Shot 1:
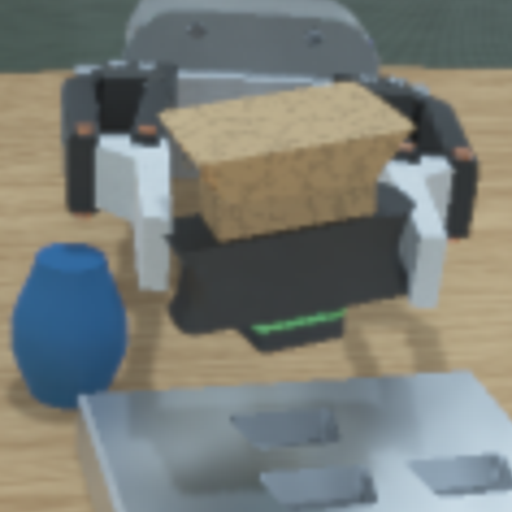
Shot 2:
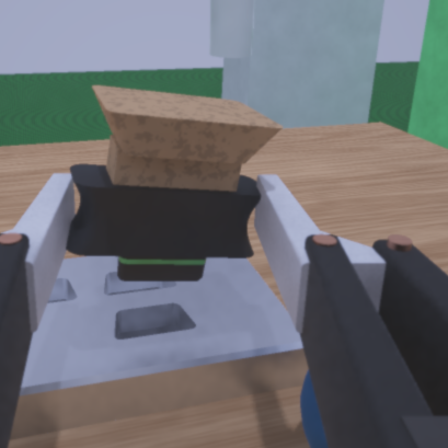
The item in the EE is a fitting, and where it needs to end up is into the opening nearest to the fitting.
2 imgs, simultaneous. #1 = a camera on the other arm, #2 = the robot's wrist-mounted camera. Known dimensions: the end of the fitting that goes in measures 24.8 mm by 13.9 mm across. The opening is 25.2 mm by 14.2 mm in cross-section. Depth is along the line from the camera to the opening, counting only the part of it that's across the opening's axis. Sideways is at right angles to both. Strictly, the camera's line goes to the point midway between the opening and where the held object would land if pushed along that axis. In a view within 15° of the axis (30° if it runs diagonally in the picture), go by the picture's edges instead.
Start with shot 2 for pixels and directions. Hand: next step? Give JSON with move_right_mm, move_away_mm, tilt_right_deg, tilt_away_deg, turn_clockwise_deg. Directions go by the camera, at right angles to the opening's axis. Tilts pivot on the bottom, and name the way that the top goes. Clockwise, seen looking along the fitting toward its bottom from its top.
{"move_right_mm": -1.0, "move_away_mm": 5.3, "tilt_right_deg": -8, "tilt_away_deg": -2, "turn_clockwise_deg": 1}
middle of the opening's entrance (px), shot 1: [289, 428]
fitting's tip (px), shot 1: [293, 332]
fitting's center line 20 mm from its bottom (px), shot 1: [290, 248]
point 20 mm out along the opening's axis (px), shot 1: [300, 348]
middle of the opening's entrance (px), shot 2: [152, 319]
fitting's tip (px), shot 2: [155, 269]
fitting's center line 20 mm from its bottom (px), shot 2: [166, 205]
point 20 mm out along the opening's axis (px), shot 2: [152, 263]
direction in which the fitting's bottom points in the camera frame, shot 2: [-0.15, 0.95, 0.27]
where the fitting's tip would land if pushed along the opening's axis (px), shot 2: [155, 330]
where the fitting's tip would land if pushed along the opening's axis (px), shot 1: [282, 415]
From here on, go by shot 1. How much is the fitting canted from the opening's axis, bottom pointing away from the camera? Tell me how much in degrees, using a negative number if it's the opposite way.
3.5
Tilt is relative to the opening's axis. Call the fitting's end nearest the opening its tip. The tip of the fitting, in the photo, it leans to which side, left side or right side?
right
